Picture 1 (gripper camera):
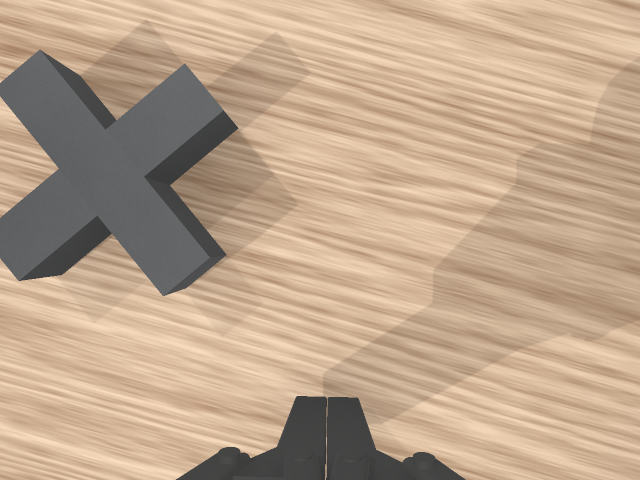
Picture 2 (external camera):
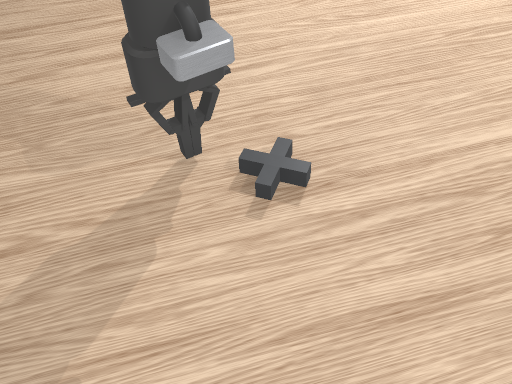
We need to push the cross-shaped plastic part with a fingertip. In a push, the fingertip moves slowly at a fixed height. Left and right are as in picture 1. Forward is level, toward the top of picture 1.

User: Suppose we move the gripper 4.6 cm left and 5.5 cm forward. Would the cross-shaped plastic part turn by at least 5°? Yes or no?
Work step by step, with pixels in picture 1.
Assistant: The push goes from (326, 423) to (174, 240).
In picture 1, it goes mostly up.
The center of mass is at (118, 177). Projected to the push's height, it's at (123, 178).
The push's line passes through the center of mass.
Pushing up, through the center of mass, slides it with almost no turn.
Answer: No
